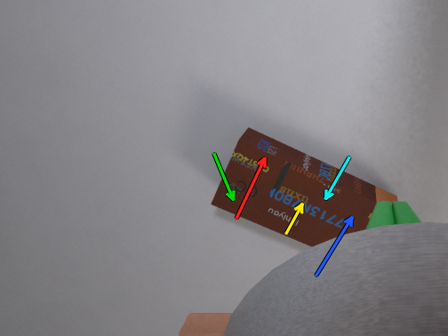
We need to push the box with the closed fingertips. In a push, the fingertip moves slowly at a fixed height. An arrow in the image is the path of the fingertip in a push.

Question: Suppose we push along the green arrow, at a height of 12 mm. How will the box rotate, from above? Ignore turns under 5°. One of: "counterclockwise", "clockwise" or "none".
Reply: counterclockwise

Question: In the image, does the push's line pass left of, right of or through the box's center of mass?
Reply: Left of it

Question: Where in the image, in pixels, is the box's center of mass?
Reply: [307, 199]

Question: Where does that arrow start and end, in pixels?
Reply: From [214, 154] to [233, 199]
